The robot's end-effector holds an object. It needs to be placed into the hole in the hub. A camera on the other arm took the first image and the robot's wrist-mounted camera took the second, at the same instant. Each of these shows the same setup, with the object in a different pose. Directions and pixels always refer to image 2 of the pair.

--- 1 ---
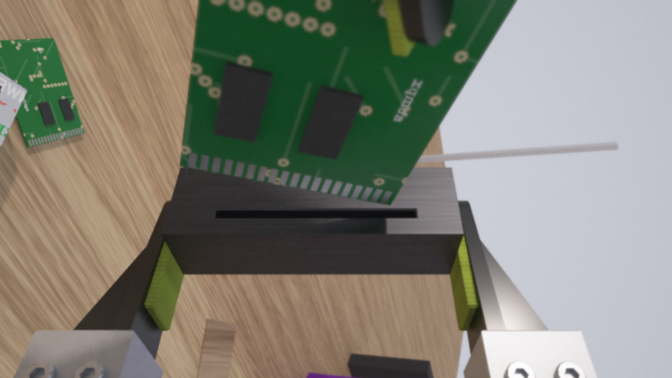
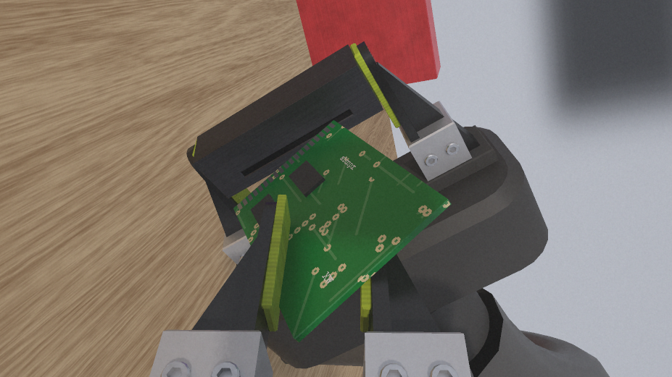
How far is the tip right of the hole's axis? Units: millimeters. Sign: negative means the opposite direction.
-4
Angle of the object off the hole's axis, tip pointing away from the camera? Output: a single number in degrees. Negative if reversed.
13
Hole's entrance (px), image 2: [295, 144]
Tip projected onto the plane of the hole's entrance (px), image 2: [283, 149]
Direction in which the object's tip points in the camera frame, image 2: [-0.39, -0.37, 0.84]

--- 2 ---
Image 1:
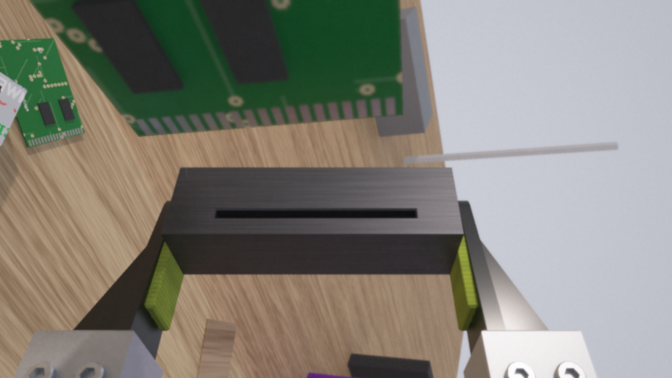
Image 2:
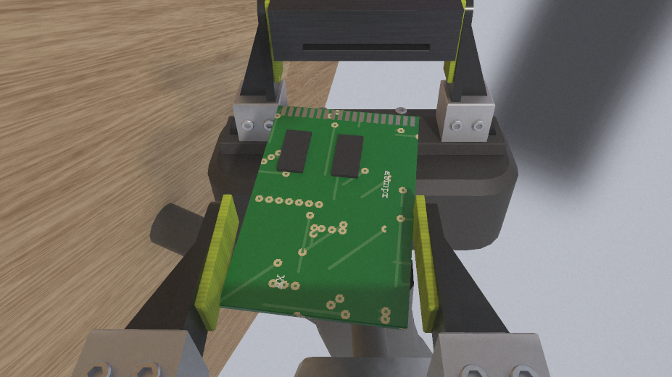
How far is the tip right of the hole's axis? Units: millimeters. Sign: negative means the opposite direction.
-5
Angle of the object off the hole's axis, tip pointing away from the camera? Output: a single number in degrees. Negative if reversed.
-8
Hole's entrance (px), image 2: [365, 47]
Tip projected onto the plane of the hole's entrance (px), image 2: [349, 58]
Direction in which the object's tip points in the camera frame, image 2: [0.13, -0.80, 0.58]

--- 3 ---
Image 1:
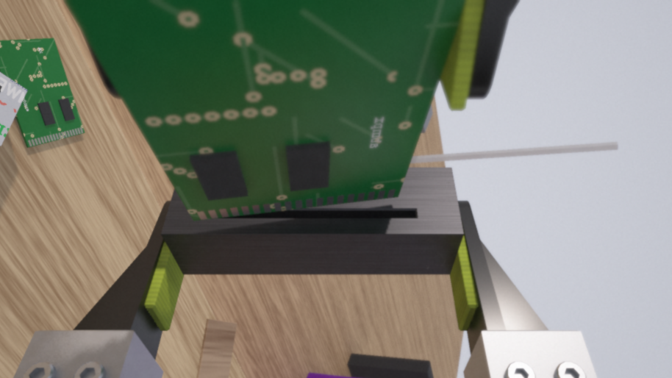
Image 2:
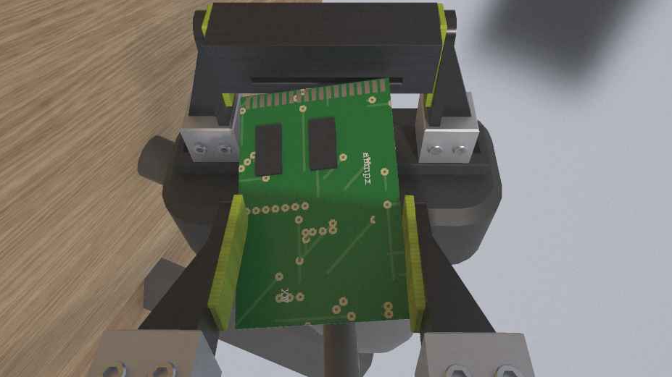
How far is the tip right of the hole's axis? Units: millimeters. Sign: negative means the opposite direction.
-3
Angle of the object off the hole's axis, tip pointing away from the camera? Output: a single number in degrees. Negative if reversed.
-12
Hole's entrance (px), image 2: [326, 80]
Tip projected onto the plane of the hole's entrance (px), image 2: [314, 81]
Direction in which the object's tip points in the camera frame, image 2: [-0.05, -0.94, 0.32]

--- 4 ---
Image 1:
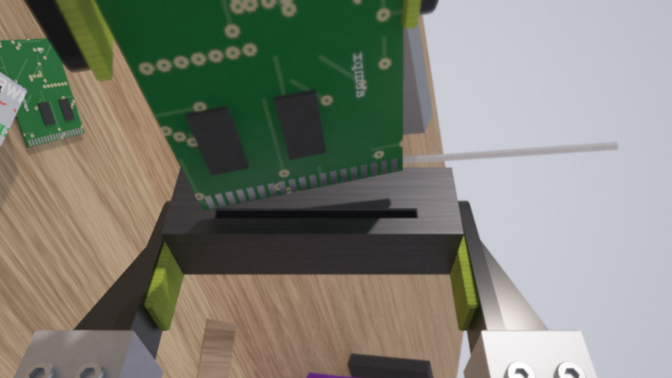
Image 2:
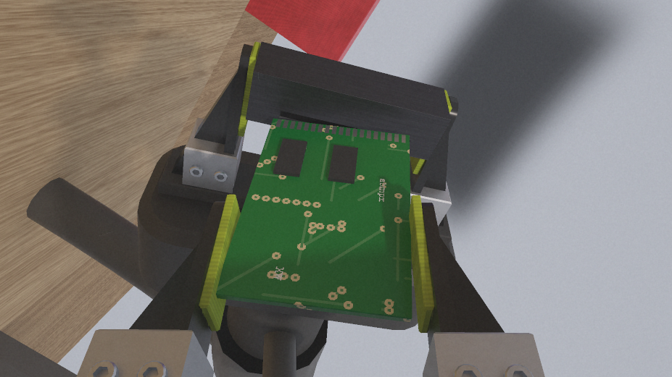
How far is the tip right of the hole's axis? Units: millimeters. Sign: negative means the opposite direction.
-1
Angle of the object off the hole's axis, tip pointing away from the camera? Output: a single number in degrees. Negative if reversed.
3
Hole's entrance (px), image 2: [345, 129]
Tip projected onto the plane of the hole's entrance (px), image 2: [341, 119]
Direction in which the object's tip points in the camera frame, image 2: [0.09, -0.69, 0.72]
